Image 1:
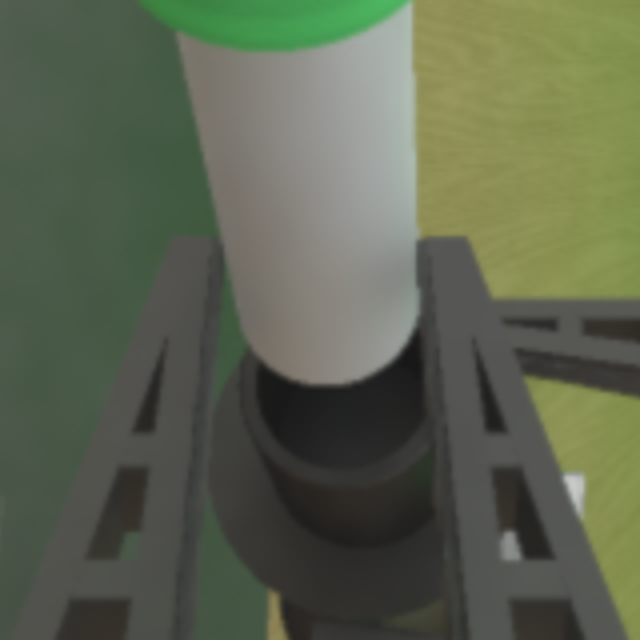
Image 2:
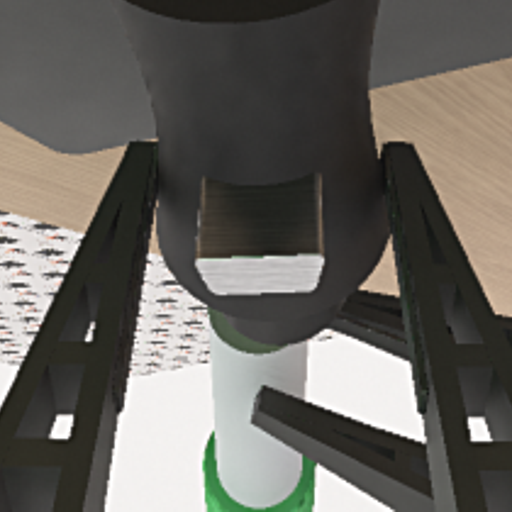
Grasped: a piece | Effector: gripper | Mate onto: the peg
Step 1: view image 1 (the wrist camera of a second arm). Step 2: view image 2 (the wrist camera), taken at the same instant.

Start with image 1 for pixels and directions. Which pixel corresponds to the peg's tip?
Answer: (328, 298)
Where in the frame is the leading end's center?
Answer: (344, 378)
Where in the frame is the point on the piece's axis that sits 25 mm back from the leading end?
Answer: (366, 456)
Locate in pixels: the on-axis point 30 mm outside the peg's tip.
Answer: (342, 417)
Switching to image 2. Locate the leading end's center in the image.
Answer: (281, 282)
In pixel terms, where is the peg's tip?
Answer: (258, 304)
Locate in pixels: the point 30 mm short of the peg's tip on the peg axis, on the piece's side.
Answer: (258, 199)
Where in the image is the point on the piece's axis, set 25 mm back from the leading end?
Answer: (272, 195)
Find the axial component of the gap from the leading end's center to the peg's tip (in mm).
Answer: 10 mm
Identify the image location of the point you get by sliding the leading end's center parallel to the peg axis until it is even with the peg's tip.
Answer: (280, 314)
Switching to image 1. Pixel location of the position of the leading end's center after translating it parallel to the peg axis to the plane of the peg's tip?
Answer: (339, 336)
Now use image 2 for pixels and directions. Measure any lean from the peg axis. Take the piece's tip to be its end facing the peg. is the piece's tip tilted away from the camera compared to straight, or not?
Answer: yes
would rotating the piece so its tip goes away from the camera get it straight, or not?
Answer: no
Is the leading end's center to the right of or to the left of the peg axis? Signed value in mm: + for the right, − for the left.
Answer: 4
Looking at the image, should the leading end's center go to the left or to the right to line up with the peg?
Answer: Left
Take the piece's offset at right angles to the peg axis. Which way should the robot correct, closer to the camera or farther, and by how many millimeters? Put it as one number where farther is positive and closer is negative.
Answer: +2 mm
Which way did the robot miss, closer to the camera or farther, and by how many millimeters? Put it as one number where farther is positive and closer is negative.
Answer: -2 mm
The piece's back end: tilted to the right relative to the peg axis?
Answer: No
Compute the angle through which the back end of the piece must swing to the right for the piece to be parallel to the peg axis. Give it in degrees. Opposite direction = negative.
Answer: 4.1
